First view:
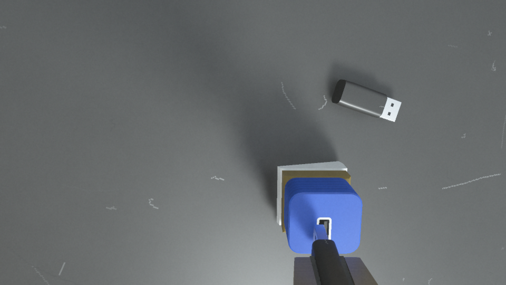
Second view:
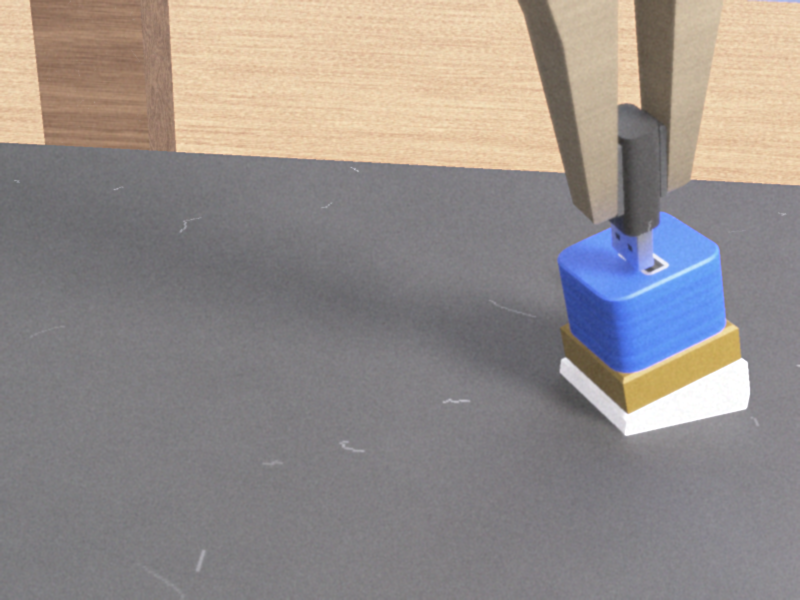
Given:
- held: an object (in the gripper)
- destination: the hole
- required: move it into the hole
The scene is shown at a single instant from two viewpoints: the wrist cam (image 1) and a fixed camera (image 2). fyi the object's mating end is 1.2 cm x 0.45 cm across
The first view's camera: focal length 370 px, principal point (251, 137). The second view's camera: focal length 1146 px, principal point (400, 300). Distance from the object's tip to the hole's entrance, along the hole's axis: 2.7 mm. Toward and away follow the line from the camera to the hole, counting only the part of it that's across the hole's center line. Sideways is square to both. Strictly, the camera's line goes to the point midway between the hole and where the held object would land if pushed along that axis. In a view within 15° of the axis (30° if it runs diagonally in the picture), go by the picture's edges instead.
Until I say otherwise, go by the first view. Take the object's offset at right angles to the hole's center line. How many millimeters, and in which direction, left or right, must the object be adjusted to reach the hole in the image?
3.1 mm, right

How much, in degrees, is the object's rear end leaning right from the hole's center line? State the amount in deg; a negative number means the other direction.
-3.6

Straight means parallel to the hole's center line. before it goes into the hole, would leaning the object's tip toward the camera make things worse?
yes

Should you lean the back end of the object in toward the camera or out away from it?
toward

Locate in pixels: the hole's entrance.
(323, 231)

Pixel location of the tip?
(318, 235)

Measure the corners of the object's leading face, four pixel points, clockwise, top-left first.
(313, 224), (323, 224), (322, 246), (312, 246)

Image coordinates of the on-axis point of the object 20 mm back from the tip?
(326, 264)

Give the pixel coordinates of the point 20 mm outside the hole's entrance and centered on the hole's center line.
(333, 253)

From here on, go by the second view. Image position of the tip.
(632, 256)

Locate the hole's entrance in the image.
(643, 259)

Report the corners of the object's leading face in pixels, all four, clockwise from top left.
(611, 247), (626, 240), (653, 265), (638, 272)

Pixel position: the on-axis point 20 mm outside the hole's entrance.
(633, 190)

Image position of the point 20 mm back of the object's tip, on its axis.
(630, 192)

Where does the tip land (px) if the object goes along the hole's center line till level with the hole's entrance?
(633, 265)

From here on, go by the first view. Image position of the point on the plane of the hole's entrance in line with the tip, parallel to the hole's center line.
(317, 232)

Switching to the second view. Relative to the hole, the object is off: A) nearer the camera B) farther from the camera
A

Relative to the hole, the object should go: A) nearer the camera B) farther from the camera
B

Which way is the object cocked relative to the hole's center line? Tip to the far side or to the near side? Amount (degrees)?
8.2° to the far side

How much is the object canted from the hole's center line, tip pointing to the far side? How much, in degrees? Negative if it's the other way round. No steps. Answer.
8.2
